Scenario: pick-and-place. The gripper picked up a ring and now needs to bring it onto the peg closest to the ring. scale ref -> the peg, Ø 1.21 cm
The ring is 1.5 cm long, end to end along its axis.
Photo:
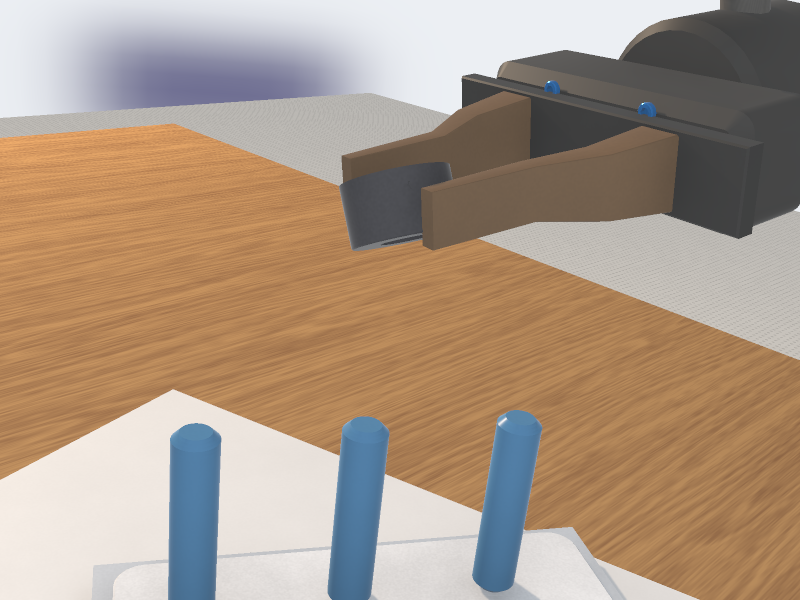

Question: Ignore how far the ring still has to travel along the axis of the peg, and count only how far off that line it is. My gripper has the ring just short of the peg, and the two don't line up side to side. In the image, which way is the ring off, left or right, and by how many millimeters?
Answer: Right, 5.0 mm
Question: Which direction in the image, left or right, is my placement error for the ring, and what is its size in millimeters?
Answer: Right, 5.0 mm
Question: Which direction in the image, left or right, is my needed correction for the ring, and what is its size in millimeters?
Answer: Left, 5.0 mm
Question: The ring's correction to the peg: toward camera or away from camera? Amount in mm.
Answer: Toward camera, 2.7 mm.
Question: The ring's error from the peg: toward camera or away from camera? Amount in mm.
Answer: Away from camera, 2.7 mm.
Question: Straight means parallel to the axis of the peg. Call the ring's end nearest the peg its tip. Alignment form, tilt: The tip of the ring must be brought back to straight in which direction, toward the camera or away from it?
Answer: The tip must be brought back 22° away from the camera.
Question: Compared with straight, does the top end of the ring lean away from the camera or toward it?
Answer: away
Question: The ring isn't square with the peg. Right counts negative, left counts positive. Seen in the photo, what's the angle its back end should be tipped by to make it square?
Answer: -18°
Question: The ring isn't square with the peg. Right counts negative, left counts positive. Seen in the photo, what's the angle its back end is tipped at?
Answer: 18°
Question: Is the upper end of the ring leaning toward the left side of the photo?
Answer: Yes
